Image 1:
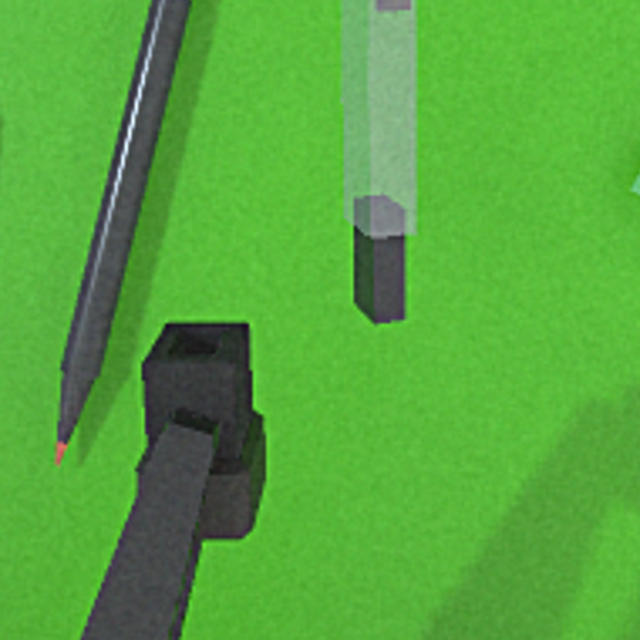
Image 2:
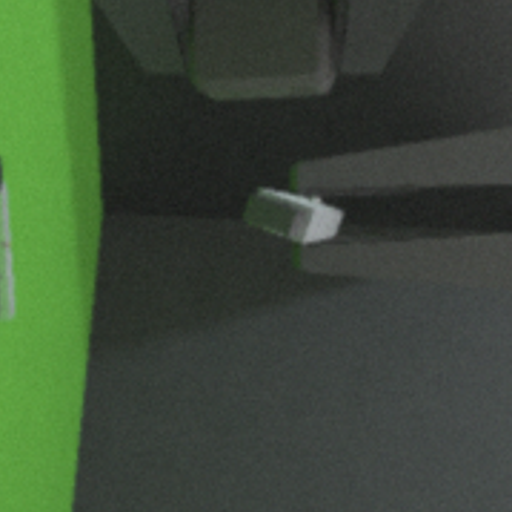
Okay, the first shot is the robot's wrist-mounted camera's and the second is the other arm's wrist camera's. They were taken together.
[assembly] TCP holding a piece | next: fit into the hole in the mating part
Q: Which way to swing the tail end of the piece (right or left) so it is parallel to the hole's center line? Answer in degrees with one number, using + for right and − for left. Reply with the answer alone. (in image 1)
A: 0
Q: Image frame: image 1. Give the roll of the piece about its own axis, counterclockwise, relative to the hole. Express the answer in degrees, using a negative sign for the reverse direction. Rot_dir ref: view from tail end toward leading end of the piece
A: 22
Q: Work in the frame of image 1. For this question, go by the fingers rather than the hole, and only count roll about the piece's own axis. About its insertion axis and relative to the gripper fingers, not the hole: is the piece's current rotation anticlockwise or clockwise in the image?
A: anticlockwise
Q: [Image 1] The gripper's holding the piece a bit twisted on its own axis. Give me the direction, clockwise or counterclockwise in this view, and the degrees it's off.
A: Counterclockwise, 22°
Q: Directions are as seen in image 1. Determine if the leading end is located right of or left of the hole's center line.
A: Right
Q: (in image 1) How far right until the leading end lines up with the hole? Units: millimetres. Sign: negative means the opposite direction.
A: -23.7
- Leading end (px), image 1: (379, 313)
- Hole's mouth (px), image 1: (198, 340)
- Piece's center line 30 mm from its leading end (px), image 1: (378, 87)
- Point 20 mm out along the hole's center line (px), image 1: (190, 191)
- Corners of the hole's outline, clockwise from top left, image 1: (183, 328), (224, 328), (212, 353), (170, 354)
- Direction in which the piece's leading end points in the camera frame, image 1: [0.00, 0.97, 0.23]
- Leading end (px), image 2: (270, 215)
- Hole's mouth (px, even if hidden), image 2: (278, 58)
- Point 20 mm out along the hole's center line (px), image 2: (292, 76)
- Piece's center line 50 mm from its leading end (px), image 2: (305, 216)
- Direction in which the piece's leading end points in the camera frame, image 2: [-0.13, 0.10, -0.99]
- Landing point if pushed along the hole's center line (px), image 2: (268, 215)
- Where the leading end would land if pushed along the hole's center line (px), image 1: (379, 332)
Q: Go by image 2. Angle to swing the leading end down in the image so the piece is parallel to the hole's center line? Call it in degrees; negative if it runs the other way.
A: 1
